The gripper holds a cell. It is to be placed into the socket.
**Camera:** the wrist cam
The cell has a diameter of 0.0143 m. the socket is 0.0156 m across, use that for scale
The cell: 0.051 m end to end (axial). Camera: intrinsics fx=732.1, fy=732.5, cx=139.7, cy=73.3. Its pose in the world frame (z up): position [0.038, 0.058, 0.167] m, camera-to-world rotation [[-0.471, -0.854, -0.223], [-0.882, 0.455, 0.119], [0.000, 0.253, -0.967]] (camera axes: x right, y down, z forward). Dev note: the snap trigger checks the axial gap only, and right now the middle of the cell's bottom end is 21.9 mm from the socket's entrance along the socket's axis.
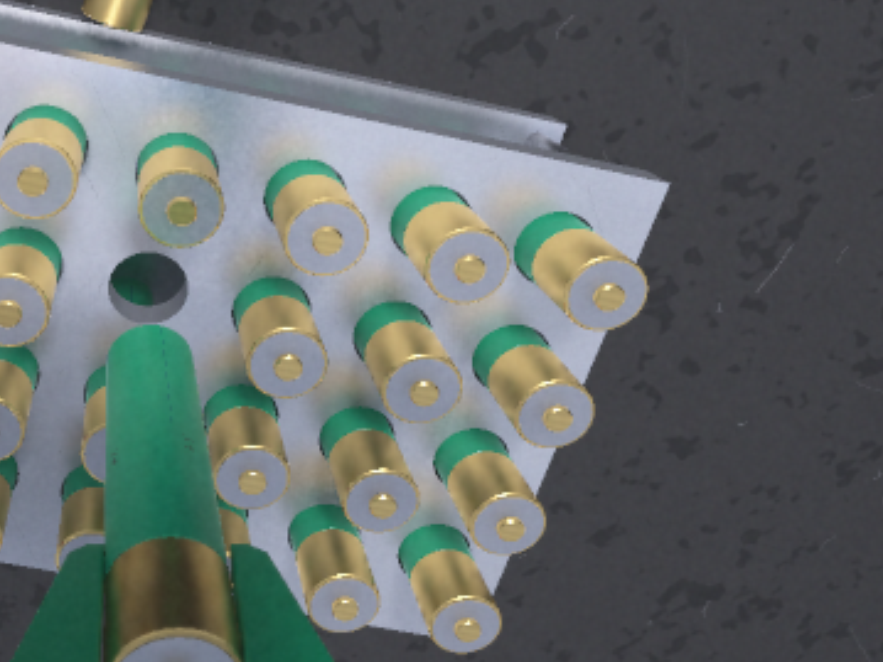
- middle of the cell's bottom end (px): (149, 361)
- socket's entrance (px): (148, 288)
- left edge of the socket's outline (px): (107, 289)
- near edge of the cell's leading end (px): (148, 323)
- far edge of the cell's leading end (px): (150, 397)
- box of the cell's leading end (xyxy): [106, 323, 192, 397]
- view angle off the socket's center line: 31°
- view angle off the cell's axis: 37°
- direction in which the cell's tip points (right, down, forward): [-0.04, -0.27, 0.96]
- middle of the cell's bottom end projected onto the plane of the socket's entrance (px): (148, 289)
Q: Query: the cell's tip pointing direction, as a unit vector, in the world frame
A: [0.03, 0.03, -1.00]
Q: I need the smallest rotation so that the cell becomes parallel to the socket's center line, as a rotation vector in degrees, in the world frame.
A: [-2, 2, 0]
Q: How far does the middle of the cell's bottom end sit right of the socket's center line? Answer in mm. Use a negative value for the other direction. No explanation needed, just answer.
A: 0.0
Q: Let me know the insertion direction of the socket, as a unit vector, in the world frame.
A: [0.00, 0.00, -1.00]
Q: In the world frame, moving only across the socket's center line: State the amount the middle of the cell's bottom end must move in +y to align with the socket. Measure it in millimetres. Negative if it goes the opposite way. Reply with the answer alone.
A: -0.1
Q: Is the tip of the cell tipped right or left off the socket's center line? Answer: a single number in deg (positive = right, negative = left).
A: -2
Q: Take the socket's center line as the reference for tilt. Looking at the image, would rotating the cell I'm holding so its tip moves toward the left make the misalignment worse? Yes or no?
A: Yes
